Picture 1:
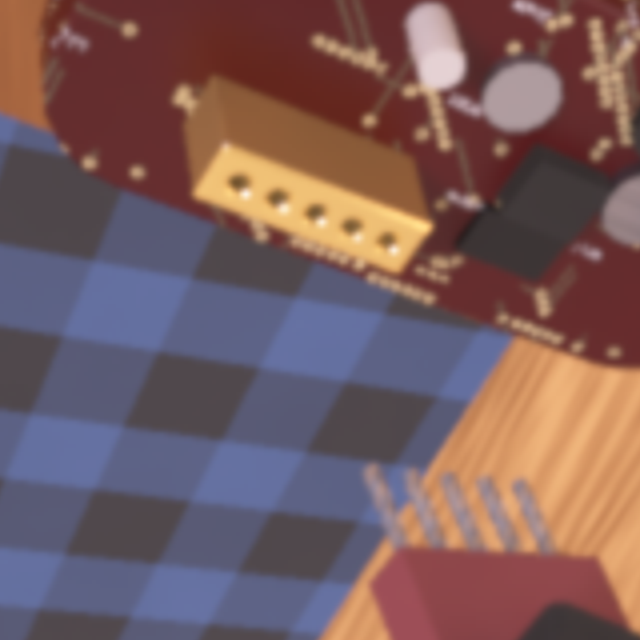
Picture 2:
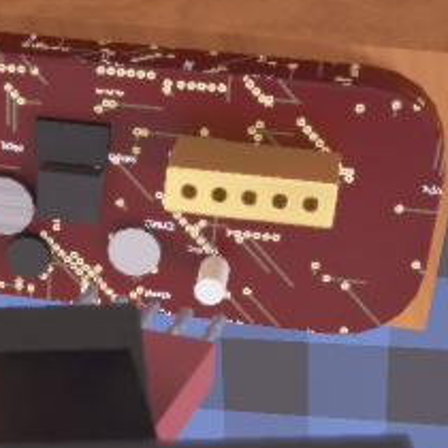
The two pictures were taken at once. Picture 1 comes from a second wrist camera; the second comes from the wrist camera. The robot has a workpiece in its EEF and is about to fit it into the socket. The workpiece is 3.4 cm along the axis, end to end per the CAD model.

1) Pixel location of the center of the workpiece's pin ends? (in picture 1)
x=447, y=477
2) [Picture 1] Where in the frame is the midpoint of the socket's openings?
x=315, y=214
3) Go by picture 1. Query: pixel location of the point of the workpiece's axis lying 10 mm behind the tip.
x=493, y=585
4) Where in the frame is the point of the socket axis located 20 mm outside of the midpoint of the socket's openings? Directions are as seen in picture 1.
x=351, y=387
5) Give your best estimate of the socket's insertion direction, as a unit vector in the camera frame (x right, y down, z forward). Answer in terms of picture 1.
[-0.16, -0.79, 0.59]
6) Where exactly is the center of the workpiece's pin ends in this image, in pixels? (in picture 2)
x=154, y=306
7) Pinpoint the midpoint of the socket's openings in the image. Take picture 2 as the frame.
x=248, y=199
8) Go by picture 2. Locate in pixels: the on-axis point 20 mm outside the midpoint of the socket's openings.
x=232, y=282
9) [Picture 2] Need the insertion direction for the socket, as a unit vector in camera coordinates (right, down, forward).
[0.21, -0.57, 0.80]
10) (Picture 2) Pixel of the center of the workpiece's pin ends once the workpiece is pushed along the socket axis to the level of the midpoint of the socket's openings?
x=186, y=193
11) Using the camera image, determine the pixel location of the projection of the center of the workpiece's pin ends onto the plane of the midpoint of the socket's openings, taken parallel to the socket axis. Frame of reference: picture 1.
x=390, y=242
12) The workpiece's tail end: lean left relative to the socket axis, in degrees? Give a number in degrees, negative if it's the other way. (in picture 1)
-8.4
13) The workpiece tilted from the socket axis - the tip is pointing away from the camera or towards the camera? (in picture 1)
Towards
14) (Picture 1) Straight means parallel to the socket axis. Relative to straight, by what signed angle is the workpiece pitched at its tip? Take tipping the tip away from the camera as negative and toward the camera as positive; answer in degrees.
+9.6°
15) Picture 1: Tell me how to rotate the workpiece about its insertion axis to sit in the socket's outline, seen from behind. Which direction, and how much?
Clockwise, 2.5 degrees
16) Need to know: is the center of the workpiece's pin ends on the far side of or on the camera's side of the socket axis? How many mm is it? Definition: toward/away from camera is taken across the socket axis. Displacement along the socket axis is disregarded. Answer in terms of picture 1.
Far side, 4.6 mm
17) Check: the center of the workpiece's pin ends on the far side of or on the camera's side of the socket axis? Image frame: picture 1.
Far side
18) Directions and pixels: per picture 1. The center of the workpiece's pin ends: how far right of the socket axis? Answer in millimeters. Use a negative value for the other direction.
+5.5
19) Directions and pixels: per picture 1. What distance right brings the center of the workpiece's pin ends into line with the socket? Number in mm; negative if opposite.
-5.5
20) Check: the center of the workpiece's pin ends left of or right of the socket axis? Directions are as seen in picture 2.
Left
